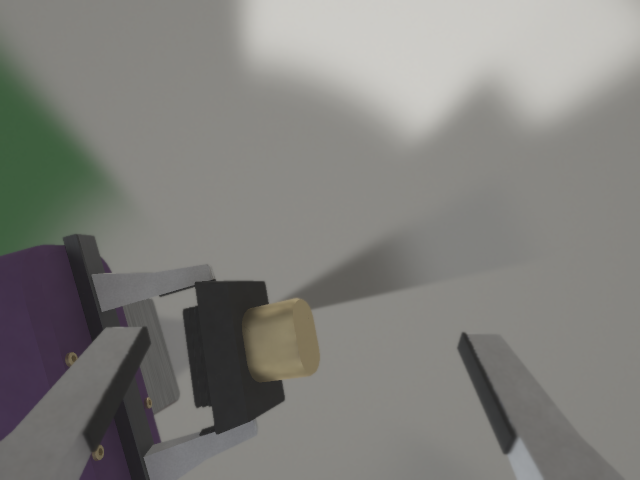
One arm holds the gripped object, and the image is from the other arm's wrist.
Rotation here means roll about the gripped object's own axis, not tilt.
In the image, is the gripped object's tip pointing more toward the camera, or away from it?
toward
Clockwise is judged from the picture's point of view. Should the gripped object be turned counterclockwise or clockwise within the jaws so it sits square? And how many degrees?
10 degrees counterclockwise
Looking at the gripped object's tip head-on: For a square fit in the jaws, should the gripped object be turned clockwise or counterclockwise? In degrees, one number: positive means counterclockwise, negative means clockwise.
10
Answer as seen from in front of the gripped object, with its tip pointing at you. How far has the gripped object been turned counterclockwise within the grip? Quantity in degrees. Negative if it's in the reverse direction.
-10
